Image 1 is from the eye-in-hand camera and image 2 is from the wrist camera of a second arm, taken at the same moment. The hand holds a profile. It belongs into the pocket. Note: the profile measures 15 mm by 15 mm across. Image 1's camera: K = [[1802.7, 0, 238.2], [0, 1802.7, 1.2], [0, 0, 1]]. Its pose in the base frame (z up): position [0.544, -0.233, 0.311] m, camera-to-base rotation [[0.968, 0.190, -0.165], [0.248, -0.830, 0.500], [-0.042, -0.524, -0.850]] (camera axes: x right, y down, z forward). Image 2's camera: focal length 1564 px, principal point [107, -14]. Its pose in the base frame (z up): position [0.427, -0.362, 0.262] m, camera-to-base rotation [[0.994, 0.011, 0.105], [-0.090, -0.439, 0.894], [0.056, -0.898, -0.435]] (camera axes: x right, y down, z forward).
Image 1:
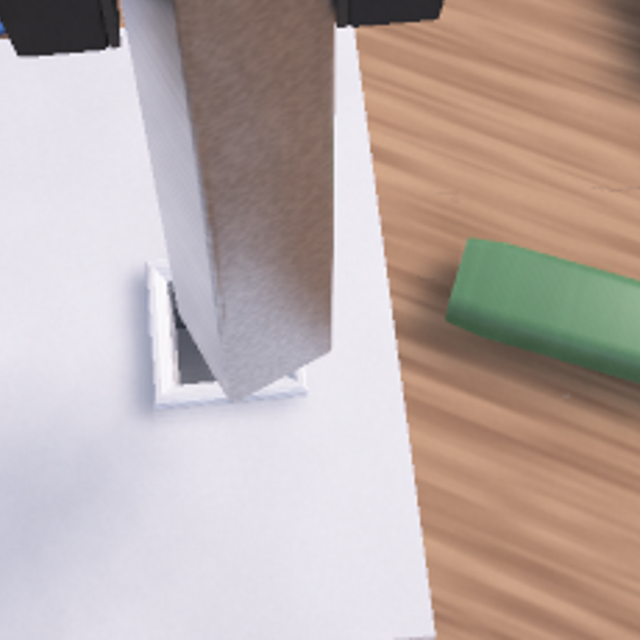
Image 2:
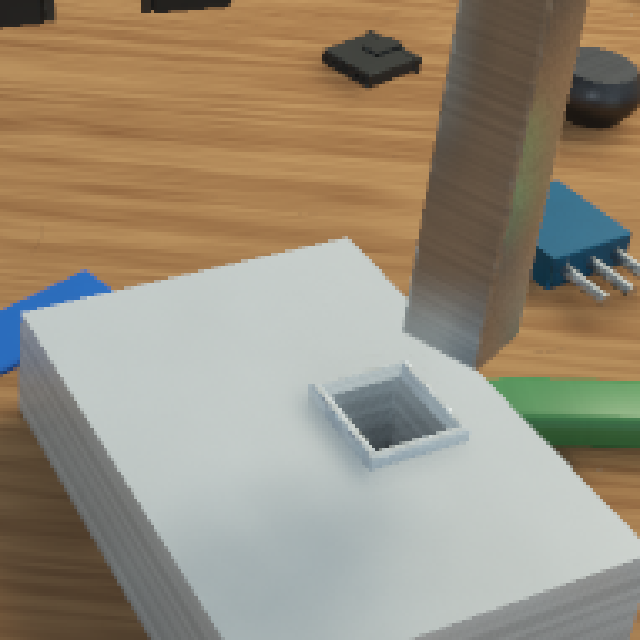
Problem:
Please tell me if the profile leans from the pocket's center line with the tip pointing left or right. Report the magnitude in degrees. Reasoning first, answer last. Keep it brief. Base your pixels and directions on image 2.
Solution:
Tip at [460, 330]
50 mm back along its center line: [509, 75]
If it were straight, that would be at [509, 75]
The difference has a component of 0.0 px left
At about 6.55 px/mm, that's 0.0 / 6.55 = 0.0 mm
Its back end leans asin(0.0 / 50) = 0° that way
So: 0 degrees

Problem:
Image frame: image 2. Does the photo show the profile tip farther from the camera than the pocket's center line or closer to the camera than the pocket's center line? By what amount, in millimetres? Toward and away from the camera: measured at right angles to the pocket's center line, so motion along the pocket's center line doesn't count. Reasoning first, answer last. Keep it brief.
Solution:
Image 2: tip at [460, 330], pocket at [388, 405]
Image 1: tip at [254, 327], pocket at [224, 323]
Let g be the gap along the axis, d the offset away from image 2's camera, and s the offset to the right in image 2
s ≈ 9.8 mm
In image 2 it looks 14.8 mm out along the axis: 0.77 g + 0.63 d - 0.01 s = 14.8
In image 1 it looks 3.8 mm across the axis (right is positive): 0.69 d + 0.73 s = 3.8
Solving: g = 23.3 mm, d = -4.9 mm
So: 4.9 mm closer

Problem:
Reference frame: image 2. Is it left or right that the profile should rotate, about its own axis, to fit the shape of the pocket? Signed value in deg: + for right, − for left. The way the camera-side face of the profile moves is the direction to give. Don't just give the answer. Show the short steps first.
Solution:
Across its tip, its midline runs from [423, 311] to [499, 351]
Matched to the pocket, that would run from [435, 305] to [487, 357]
So it's rolled about 24° right
So: -24

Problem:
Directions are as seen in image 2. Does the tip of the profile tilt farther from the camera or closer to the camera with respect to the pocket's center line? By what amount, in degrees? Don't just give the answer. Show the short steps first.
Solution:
Tip at [460, 330]
50 mm back along its center line: [509, 75]
If it were straight, that would be at [509, 75]
The difference has a component of 0.0 px closer to the camera
At about 2.91 px/mm, that's 0.0 / 2.91 = 0.0 mm
Its back end leans asin(0.0 / 50) = 0° that way
So: 0 degrees

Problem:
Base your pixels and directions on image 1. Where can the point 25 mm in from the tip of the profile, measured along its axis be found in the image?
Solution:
[247, 246]

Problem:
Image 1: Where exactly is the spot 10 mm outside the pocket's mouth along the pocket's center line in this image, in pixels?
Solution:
[220, 296]

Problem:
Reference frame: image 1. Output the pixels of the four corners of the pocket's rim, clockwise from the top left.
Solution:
[165, 277], [274, 267], [284, 371], [172, 381]

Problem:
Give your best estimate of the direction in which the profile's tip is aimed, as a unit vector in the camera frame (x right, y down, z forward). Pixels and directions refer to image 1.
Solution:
[0.04, 0.52, 0.85]

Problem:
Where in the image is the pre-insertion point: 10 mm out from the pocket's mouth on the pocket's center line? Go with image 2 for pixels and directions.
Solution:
[396, 362]

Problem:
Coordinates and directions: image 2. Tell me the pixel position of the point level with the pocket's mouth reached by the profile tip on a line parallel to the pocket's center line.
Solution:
[440, 436]

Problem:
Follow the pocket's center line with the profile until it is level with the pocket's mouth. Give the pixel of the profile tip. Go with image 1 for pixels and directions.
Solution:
[260, 390]

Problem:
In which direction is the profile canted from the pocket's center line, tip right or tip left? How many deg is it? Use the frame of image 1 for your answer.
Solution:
0 degrees
